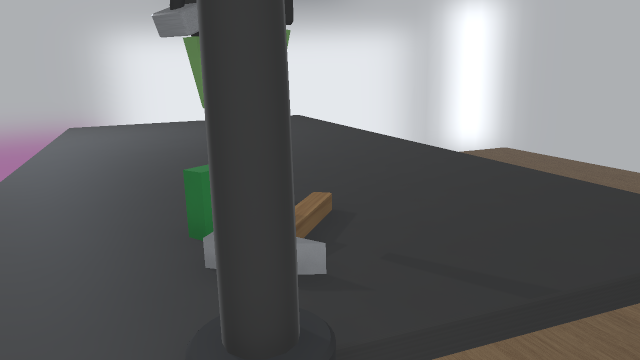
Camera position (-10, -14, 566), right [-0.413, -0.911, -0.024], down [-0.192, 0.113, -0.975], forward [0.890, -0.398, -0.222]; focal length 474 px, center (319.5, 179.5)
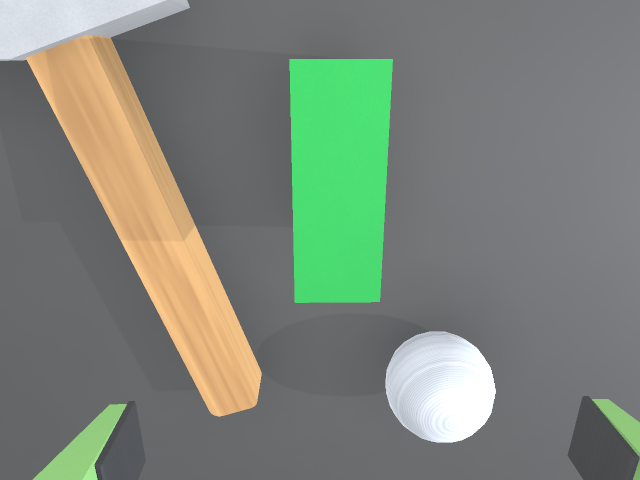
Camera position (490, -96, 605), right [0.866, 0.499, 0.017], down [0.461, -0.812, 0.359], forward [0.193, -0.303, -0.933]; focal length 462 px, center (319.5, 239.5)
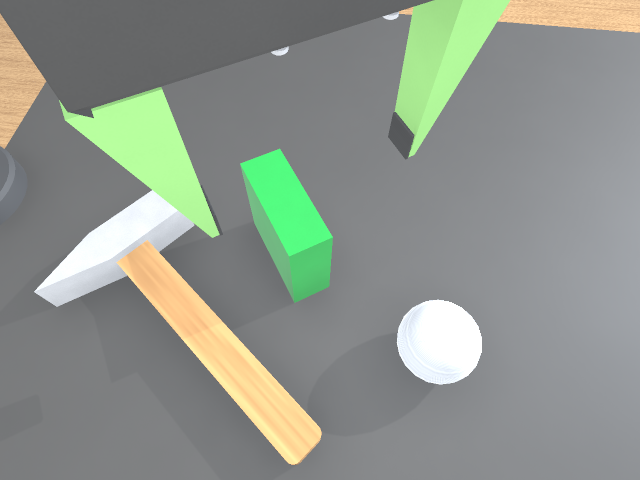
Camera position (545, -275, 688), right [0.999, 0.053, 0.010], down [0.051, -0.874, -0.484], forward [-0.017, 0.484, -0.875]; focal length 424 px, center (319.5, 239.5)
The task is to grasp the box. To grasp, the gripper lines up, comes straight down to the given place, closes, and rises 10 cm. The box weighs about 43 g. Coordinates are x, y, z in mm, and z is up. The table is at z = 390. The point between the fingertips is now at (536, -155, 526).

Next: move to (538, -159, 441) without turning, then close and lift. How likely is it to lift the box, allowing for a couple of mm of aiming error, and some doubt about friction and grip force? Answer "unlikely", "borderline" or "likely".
likely

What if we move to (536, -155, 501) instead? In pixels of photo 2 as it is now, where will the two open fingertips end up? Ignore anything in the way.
(174, 360) and (524, 357)

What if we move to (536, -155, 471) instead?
(199, 304) and (484, 302)
